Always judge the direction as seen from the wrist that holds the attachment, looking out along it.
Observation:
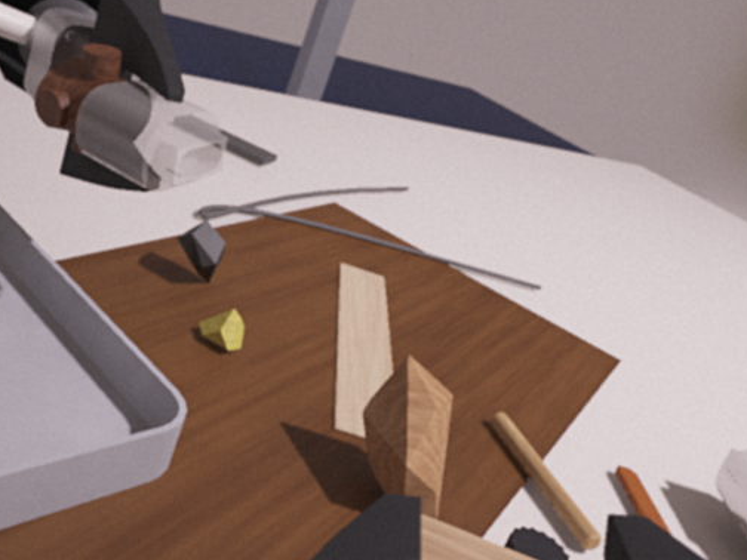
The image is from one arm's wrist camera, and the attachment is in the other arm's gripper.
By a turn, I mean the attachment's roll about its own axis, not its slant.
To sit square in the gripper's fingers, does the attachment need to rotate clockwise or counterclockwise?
counterclockwise
